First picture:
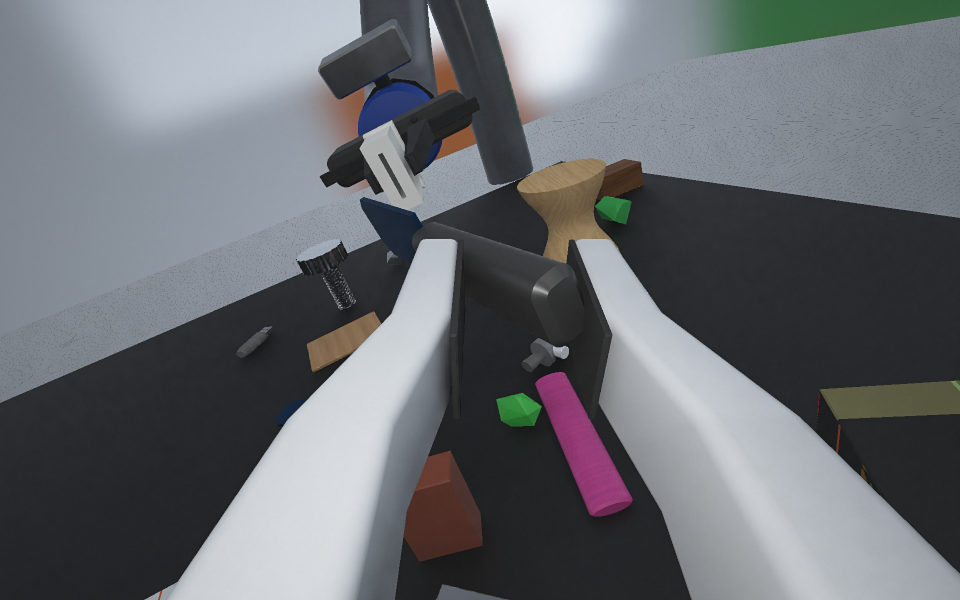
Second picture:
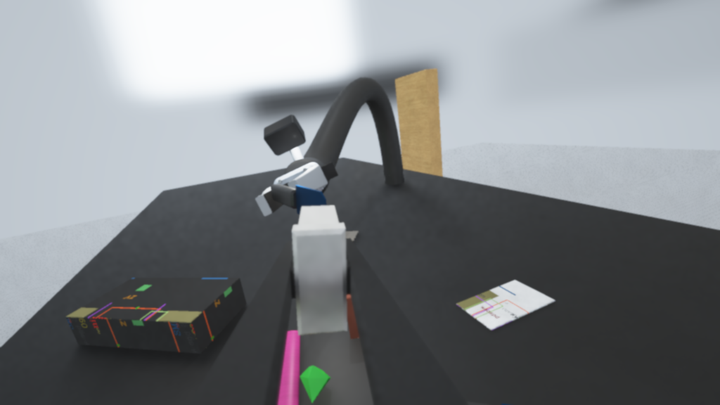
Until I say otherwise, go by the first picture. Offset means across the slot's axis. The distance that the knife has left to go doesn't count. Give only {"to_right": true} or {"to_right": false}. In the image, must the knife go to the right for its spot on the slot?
{"to_right": true}

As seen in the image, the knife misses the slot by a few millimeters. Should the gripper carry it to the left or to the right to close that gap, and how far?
To the right, 5.1 mm

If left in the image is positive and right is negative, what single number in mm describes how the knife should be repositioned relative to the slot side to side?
-5.1 mm

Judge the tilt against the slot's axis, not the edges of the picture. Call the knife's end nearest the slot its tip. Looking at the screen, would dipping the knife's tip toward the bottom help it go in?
No

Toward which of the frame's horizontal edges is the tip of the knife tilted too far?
Toward the bottom edge

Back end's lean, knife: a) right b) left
a

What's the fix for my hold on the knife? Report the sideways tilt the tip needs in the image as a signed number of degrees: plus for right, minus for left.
24°

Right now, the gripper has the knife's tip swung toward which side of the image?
Left

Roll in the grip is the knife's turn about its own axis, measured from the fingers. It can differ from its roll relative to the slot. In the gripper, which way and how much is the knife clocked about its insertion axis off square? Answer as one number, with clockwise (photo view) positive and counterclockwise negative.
-28°

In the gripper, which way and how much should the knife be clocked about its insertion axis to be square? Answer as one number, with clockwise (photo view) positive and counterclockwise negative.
28°

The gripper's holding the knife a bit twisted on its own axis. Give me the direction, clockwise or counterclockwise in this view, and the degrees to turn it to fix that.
Clockwise, 28°

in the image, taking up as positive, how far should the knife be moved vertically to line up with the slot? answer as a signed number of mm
+2.4 mm
